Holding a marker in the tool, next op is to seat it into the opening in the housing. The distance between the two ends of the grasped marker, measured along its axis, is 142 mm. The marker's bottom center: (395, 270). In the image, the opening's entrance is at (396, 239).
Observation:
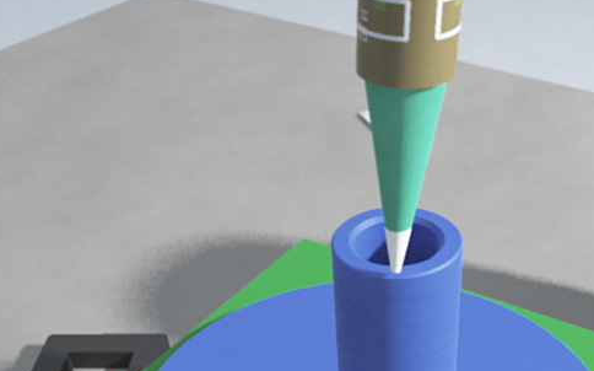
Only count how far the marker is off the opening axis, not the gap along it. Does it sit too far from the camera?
No.
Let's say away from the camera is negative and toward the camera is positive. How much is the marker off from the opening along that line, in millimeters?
+12 mm
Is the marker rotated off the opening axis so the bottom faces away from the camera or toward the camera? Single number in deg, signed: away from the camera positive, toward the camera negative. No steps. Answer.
-2
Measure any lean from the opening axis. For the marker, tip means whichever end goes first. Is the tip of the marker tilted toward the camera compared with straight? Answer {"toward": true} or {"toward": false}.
{"toward": true}
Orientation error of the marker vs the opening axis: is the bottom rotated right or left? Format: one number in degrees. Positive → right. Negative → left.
-3
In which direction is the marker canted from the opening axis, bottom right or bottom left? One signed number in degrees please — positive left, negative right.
+3
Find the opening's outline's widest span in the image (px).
86 px
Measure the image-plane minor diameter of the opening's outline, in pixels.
46 px
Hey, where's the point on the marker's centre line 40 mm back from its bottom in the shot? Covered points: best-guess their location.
(408, 26)
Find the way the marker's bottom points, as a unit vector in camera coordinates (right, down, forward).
[0.00, 0.80, 0.60]
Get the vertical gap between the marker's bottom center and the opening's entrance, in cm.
0.1 cm
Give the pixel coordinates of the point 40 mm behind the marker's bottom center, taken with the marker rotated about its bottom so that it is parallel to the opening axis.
(394, 30)
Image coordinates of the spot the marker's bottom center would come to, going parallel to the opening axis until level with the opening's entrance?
(395, 276)
